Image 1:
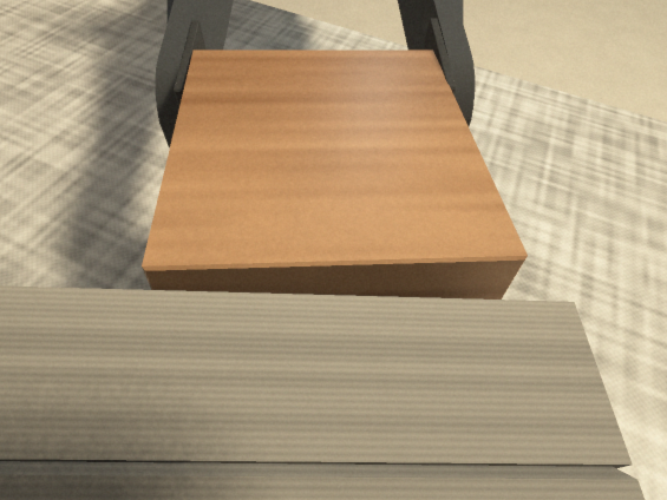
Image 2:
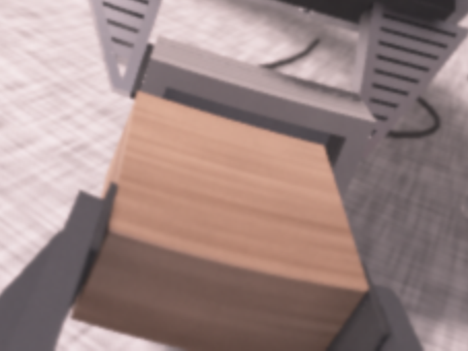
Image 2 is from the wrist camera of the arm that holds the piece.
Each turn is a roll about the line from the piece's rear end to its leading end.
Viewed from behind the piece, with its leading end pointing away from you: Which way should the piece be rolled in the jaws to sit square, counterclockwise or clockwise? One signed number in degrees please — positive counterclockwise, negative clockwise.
-2

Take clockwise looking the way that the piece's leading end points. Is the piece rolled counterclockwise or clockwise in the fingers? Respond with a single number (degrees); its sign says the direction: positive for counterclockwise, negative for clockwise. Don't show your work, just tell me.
2
